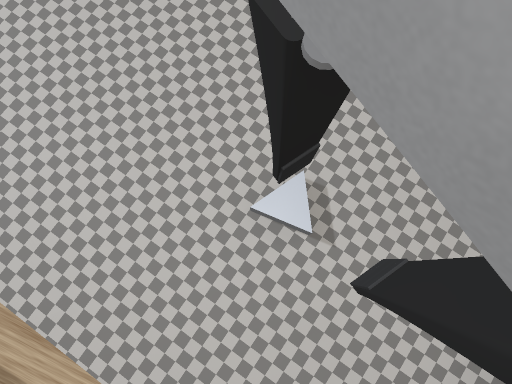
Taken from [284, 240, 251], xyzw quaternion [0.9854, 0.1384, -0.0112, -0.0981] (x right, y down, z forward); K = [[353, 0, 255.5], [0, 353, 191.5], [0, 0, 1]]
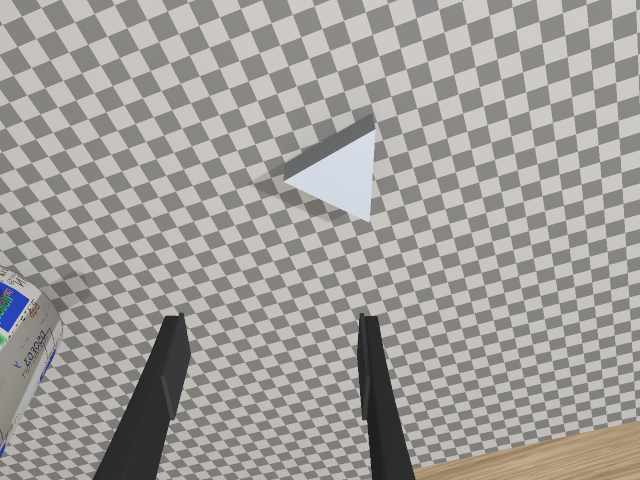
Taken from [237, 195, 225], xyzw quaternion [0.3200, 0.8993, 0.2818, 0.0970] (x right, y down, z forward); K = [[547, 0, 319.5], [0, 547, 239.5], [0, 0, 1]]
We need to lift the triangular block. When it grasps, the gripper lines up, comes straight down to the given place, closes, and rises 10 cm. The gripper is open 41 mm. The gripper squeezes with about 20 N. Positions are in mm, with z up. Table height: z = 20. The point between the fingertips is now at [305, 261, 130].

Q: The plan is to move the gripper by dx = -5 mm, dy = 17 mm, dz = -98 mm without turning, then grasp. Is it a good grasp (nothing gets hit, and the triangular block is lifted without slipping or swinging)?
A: Yes.

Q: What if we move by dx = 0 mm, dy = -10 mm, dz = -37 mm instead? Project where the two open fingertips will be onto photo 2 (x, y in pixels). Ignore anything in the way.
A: [187, 224] and [330, 225]

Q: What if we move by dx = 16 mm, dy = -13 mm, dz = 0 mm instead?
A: [103, 334] and [273, 334]
